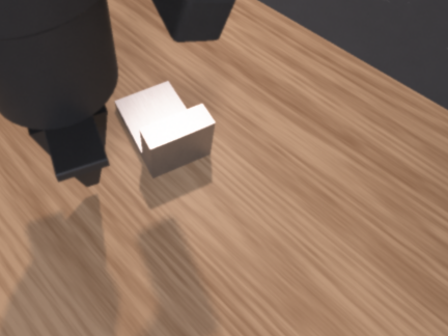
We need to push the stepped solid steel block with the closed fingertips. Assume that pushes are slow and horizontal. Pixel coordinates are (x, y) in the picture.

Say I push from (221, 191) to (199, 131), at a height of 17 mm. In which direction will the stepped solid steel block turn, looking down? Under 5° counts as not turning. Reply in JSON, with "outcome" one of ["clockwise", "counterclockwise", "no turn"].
{"outcome": "counterclockwise"}
